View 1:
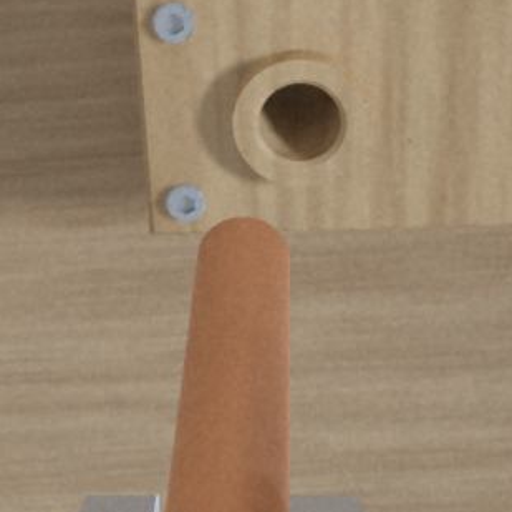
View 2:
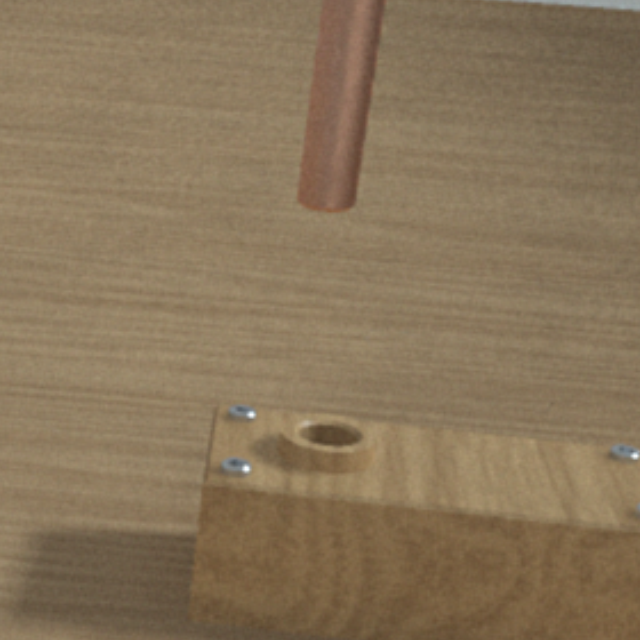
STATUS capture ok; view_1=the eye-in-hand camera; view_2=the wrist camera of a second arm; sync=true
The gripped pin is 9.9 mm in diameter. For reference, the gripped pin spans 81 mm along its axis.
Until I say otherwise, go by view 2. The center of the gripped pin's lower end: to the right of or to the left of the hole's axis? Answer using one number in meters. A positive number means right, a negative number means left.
-0.006
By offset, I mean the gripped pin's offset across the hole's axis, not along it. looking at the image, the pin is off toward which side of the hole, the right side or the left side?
the left side
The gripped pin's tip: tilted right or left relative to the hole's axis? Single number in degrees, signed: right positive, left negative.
0
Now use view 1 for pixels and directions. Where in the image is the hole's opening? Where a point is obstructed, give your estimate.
(299, 124)
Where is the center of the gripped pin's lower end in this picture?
(243, 255)
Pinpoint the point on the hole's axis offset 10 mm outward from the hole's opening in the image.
(300, 153)
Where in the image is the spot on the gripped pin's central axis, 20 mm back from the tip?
(238, 346)
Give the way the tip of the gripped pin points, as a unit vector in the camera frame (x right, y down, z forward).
[0.00, -0.46, 0.89]
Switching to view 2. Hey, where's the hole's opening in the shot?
(328, 432)
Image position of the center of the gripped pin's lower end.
(325, 205)
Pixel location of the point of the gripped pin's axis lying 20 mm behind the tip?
(342, 80)
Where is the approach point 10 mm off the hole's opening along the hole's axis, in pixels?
(336, 380)
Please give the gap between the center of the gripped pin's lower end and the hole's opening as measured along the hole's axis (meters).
0.040
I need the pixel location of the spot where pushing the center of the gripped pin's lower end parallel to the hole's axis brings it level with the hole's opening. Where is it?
(294, 427)
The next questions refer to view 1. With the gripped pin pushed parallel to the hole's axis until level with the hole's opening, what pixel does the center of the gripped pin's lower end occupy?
(251, 122)
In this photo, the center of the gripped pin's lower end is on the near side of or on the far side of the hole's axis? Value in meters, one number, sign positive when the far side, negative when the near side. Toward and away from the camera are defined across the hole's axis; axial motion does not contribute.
0.000
